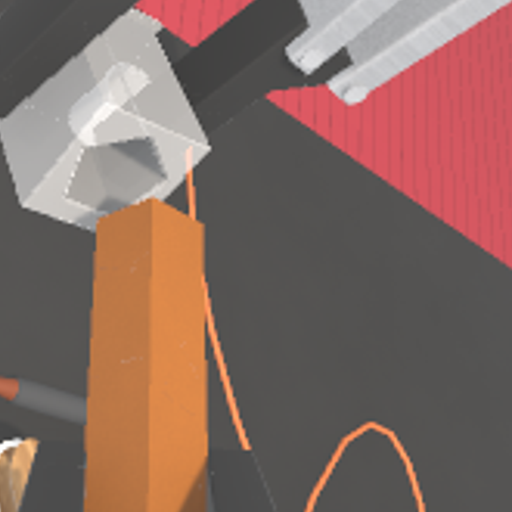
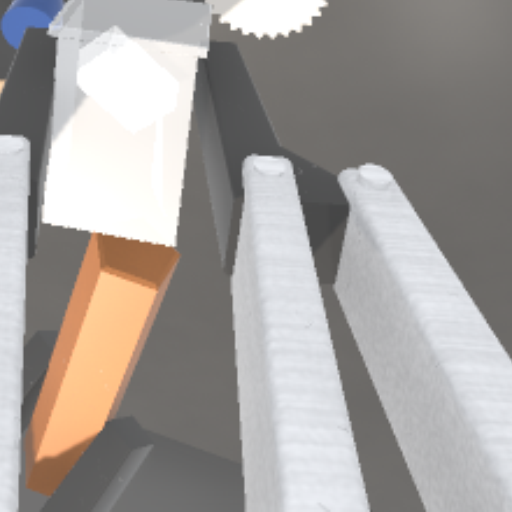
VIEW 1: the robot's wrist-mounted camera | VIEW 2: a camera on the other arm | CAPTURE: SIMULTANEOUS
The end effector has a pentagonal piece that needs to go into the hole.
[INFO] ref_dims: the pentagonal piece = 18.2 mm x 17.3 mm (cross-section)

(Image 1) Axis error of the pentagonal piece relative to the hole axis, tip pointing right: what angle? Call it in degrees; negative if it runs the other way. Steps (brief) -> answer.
Tip at (148, 228)
50 mm back along its center line: (144, 490)
If it were straight, that would be at (245, 468)
The difference has a component of 102.4 px left
At about 6.8 px/mm, that's 102.4 / 6.8 = 15.1 mm
Its tail end leans asin(15.1 / 50) = 18° that way, so its tip points right
Answer: 18

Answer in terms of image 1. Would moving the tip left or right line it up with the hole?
Left

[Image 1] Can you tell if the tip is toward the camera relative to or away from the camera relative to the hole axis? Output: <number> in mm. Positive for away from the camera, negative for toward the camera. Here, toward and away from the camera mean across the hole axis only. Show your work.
Image 1: tip at (148, 228), hole at (116, 178)
Image 2: tip at (136, 247), hole at (117, 200)
Let g be the gap along the axis, d the offset away from image 1's camera, and s the offset to the right in image 1
s ≈ 1.9 mm
In image 1 it looks 10.2 mm out along the axis: 0.72 g + 0.7 d = 10.2
In image 2 it looks 8.4 mm out along the axis: 0.87 g - 0.26 d + 0.41 s = 8.4
Solving: g = 10.0 mm, d = 4.3 mm
Answer: 4.3
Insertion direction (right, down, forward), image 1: [-0.25, -0.75, 0.62]
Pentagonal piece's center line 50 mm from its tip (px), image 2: (79, 401)
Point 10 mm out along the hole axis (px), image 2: (112, 246)
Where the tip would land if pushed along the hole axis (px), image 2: (141, 202)
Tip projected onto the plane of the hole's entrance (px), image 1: (133, 190)

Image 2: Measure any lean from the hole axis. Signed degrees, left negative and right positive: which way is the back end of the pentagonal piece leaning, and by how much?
-10°

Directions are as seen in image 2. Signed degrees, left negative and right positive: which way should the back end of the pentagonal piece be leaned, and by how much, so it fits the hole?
+10°
